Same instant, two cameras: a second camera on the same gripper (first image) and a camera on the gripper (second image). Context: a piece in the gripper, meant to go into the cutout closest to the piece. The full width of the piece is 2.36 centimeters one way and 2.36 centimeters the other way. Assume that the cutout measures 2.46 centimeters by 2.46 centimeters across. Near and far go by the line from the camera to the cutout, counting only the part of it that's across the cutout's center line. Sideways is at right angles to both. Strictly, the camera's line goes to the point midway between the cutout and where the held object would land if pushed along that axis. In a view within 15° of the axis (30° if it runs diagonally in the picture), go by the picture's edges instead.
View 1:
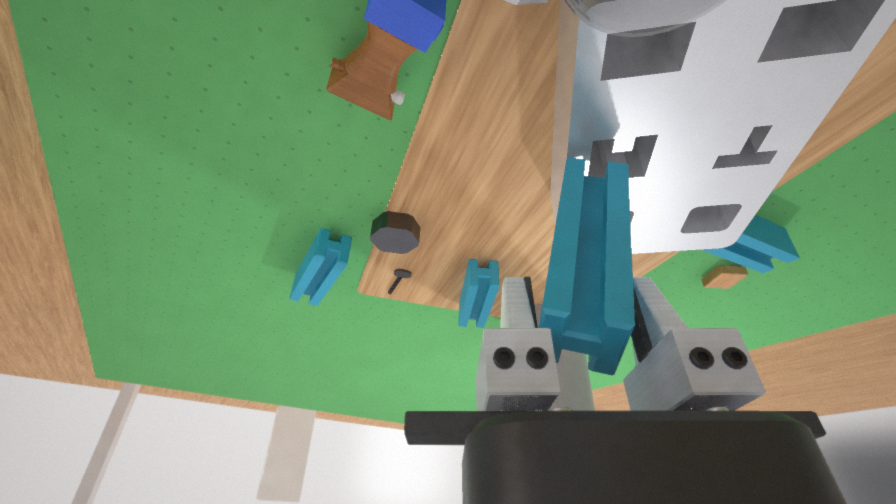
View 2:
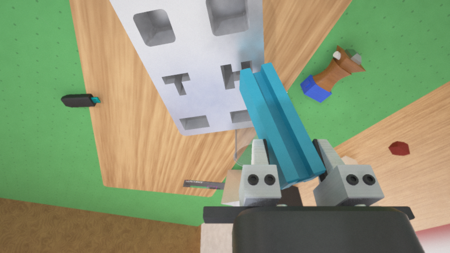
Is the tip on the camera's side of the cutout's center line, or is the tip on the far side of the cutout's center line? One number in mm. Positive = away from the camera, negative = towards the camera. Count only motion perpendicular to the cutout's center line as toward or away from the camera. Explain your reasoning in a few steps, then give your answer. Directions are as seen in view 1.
View 1: tip at (591, 183), cutout at (620, 159)
View 2: tip at (253, 75), cutout at (237, 75)
Let g be the gap along the axis, d the offset away from view 1's camera, and s the offset to the right in view 1
s ≈ -12.9 mm
In view 1 it looks 6.3 mm out along the axis: 0.75 g + 0.66 d + 0.03 s = 6.3
In view 2 it looks 1.5 mm out along the axis: 0.6 g - 0.77 d + 0.23 s = 1.5
Solving: g = 8.3 mm, d = 0.7 mm
Answer: +0.7
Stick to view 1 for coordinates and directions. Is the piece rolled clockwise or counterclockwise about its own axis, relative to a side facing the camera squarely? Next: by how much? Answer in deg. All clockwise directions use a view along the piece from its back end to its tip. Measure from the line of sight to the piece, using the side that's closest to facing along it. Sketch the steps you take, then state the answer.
Across its tip, its midline runs from (565, 180) to (618, 187)
Square to the camera, that would run from (565, 183) to (618, 184)
So it's rolled about 7° clockwise
Answer: Clockwise, 7°
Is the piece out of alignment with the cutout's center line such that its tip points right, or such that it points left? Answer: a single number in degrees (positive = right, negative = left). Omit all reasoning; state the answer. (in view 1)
+7
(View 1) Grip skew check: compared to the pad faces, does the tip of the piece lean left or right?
Right
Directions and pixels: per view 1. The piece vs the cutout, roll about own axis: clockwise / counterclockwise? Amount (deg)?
Clockwise, 5°
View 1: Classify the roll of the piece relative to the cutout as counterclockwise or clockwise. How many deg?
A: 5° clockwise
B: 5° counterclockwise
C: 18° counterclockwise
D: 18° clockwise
A
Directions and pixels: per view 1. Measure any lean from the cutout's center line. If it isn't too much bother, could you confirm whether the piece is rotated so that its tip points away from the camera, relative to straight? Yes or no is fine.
Yes
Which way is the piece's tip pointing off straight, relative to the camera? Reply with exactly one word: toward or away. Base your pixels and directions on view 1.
away
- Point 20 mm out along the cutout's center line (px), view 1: (629, 196)
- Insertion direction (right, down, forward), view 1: [0.03, -0.84, 0.54]
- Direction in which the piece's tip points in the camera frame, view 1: [0.28, -0.65, 0.71]
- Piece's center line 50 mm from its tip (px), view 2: (279, 132)
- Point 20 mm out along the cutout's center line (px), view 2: (239, 92)
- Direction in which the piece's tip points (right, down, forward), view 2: [-0.28, -0.86, 0.43]
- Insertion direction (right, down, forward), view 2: [-0.03, -0.75, 0.66]
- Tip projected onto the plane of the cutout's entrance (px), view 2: (252, 69)
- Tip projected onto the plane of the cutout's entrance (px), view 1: (588, 169)
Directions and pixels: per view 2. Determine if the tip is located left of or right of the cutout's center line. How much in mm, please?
Right, 12.4 mm
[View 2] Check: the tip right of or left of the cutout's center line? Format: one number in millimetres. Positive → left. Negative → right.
-12.4
